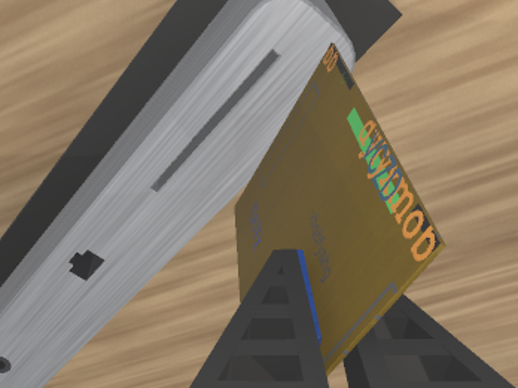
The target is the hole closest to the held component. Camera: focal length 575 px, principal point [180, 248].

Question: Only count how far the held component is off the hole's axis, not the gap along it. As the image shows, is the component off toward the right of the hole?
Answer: Yes
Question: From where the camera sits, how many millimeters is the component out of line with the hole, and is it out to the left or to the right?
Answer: 19.6 mm, to the right
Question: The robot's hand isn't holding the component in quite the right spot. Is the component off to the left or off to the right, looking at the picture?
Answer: It's off to the right.
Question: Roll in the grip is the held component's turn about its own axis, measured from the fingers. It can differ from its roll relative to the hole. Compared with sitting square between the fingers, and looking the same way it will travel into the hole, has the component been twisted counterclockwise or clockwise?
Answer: clockwise
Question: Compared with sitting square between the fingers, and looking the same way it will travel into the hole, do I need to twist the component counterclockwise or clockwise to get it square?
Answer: counterclockwise
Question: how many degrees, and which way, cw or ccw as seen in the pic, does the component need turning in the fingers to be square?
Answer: 26.3° ccw
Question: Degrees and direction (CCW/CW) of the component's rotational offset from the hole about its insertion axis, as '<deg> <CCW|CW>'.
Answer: 14.5 CCW
